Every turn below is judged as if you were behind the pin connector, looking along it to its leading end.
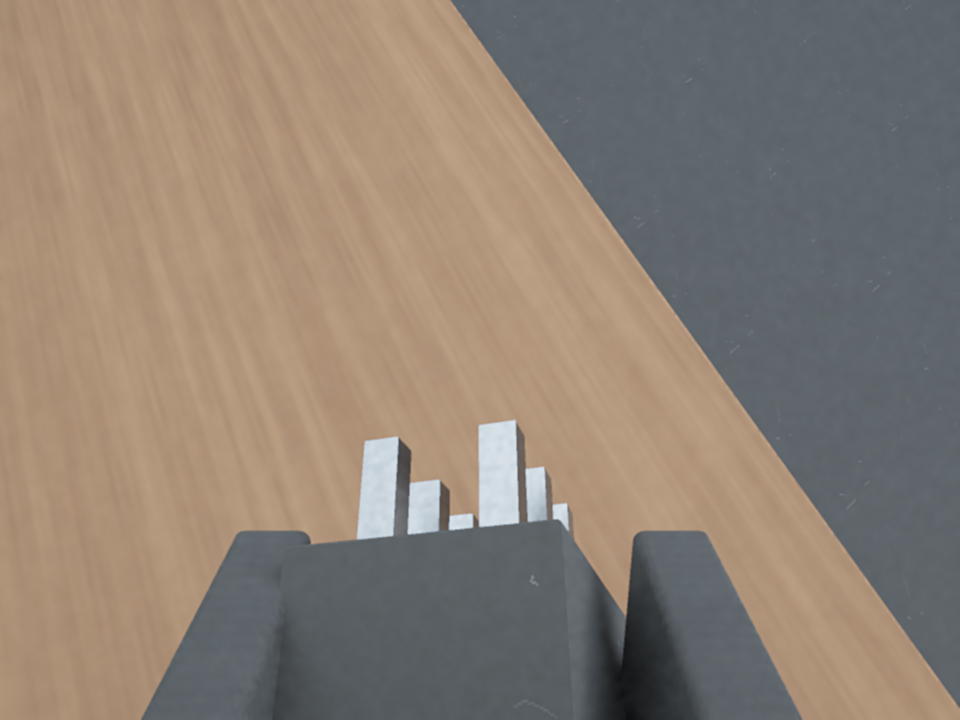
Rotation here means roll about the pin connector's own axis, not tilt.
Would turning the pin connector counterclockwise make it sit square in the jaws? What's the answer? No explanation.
No

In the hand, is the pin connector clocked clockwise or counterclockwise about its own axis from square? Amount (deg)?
Counterclockwise, 18 degrees
